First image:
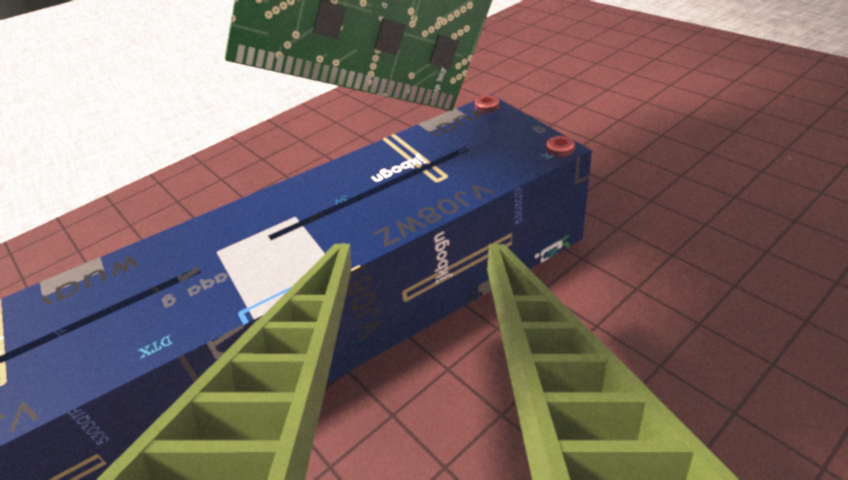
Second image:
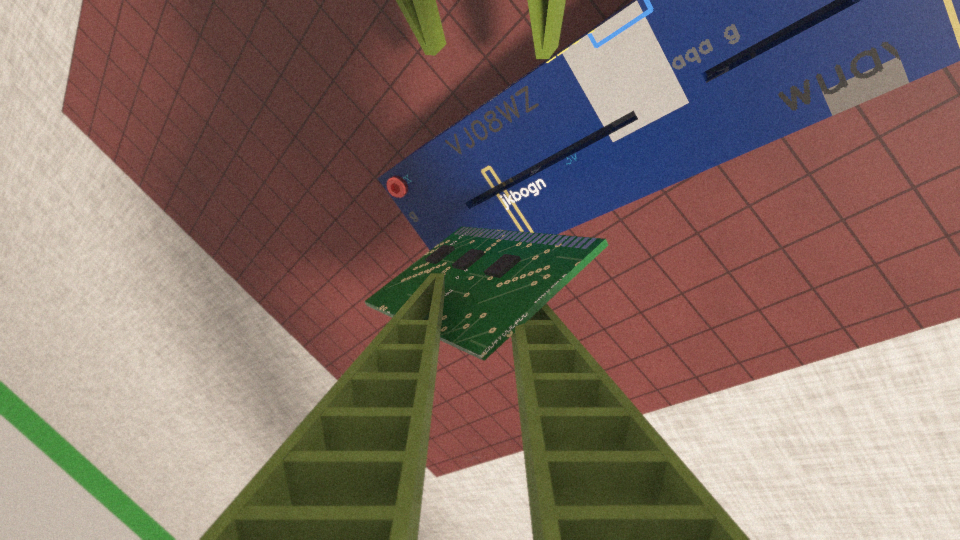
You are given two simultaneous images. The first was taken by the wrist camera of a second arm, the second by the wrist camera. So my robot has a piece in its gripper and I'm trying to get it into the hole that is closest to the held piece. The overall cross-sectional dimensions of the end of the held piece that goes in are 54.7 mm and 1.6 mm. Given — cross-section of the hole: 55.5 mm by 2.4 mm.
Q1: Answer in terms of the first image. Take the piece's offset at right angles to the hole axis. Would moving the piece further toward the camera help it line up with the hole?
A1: Yes
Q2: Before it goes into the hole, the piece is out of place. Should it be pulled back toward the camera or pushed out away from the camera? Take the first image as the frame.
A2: Pulled back
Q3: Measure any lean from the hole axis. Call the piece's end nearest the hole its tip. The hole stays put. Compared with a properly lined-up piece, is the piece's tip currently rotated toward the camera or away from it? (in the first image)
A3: The tip is rotated 10° toward the camera.
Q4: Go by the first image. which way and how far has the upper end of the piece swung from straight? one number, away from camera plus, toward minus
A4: +10°
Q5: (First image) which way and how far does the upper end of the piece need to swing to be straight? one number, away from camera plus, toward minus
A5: -10°
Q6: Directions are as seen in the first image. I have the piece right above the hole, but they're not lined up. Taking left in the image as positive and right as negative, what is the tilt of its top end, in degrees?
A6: -27°
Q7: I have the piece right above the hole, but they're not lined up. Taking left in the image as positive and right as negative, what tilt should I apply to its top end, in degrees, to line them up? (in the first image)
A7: 27°
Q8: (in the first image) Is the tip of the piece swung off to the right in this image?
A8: No.
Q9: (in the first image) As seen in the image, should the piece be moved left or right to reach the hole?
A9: Right
